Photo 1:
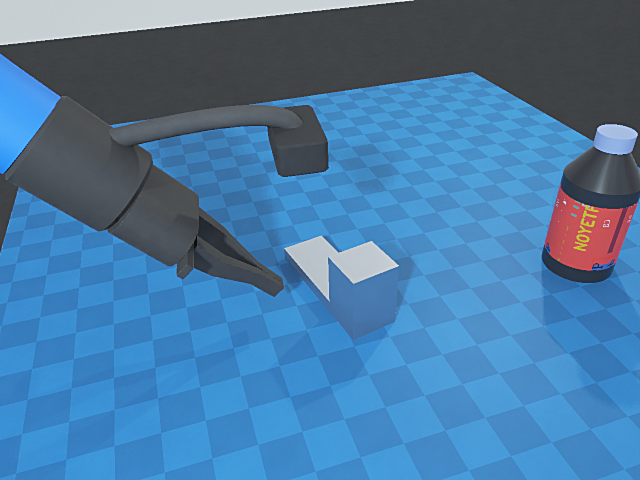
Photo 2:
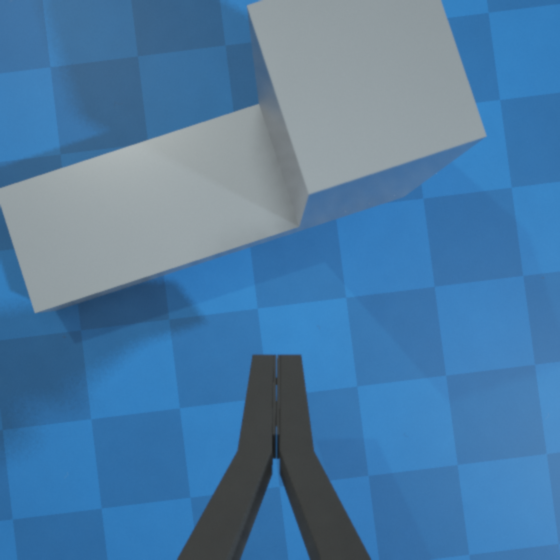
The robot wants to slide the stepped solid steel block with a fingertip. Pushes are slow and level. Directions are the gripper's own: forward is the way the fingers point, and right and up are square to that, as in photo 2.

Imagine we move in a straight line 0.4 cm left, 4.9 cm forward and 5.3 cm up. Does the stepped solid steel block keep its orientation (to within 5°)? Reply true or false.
true

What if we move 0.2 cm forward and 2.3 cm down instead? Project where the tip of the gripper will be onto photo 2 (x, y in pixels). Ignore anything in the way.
[277, 404]

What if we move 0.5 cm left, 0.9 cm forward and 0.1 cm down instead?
[261, 345]

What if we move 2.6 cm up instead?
[276, 302]

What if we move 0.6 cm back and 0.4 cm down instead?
[276, 394]

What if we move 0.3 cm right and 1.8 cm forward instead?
[285, 321]
